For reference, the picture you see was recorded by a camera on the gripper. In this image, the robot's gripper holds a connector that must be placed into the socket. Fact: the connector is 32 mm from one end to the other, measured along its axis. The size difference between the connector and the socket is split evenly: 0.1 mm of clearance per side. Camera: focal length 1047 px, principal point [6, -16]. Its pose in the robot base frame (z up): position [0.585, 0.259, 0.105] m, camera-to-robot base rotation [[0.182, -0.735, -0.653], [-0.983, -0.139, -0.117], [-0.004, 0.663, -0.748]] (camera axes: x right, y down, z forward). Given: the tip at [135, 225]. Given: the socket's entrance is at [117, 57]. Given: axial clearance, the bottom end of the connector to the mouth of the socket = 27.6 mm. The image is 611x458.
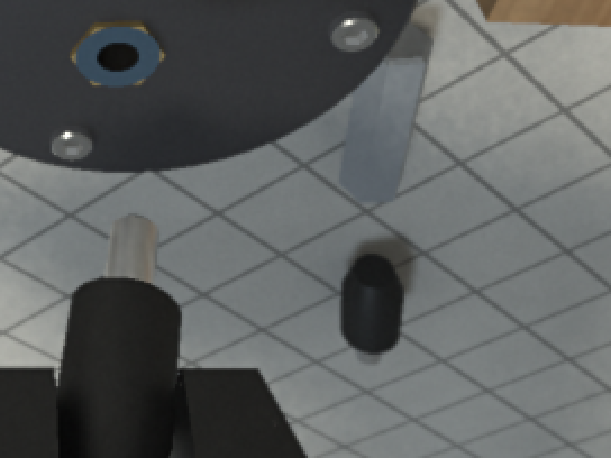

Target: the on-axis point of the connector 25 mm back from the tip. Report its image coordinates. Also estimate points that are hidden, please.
[110, 437]
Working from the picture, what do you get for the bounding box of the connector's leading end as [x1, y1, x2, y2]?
[119, 214, 152, 235]
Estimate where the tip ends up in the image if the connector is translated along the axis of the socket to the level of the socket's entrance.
[117, 52]
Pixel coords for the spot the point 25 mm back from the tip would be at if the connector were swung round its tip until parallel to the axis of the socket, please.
[158, 442]
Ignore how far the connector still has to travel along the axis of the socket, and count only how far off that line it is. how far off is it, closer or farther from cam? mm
closer, 0.9 mm
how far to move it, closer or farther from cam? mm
farther, 0.9 mm
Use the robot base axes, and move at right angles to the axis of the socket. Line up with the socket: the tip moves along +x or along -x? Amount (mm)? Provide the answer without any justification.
-x, 0.8 mm
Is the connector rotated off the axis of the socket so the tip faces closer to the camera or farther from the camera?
Farther
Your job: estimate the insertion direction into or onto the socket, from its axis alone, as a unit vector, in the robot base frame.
[0.00, 0.00, -1.00]
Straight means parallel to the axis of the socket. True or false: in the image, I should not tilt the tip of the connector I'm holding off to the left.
False
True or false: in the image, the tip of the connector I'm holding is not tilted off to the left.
True
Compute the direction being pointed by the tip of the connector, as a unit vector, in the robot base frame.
[0.03, -0.18, -0.98]
